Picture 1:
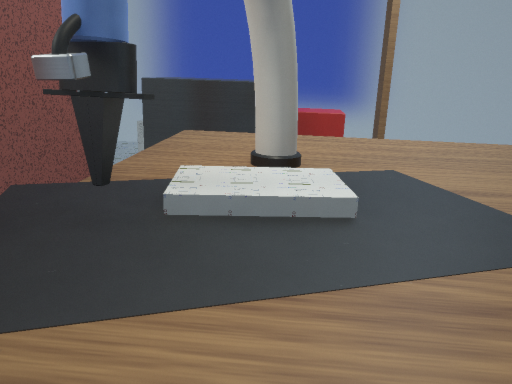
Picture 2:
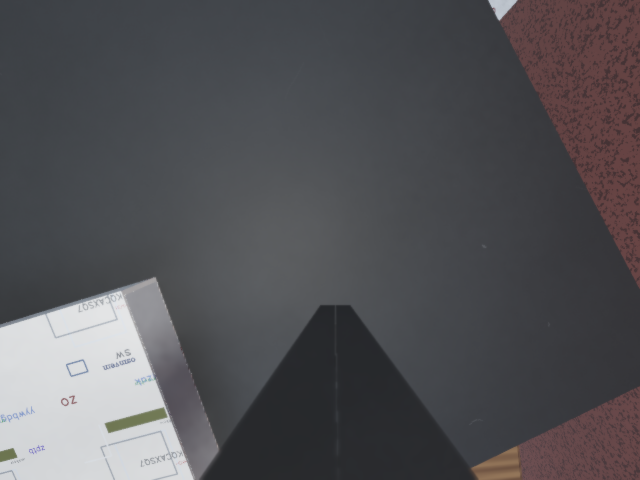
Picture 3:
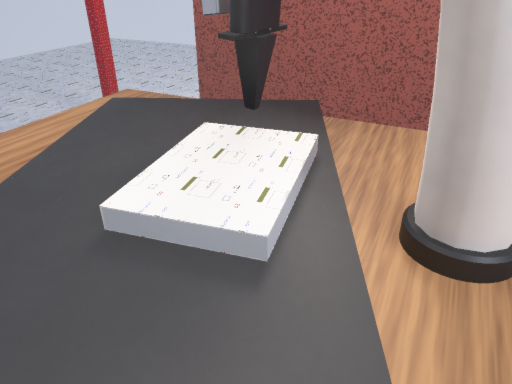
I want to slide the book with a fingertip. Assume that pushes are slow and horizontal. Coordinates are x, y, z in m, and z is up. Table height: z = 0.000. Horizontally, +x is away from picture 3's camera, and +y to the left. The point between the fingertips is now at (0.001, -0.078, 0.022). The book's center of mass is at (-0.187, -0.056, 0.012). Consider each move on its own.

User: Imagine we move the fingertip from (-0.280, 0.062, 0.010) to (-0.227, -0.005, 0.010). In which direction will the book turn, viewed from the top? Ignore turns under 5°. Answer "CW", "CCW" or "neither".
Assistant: neither

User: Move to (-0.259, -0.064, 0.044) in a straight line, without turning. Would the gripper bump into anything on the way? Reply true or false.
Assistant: false

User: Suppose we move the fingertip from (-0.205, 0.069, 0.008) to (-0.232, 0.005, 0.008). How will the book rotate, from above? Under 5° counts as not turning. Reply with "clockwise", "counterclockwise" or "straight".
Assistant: counterclockwise

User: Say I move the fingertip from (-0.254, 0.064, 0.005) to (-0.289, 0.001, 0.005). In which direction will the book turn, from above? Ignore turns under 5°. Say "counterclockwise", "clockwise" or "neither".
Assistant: counterclockwise

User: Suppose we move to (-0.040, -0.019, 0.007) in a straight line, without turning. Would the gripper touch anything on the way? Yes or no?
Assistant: No

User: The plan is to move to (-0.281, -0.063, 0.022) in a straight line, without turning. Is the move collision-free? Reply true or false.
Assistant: false
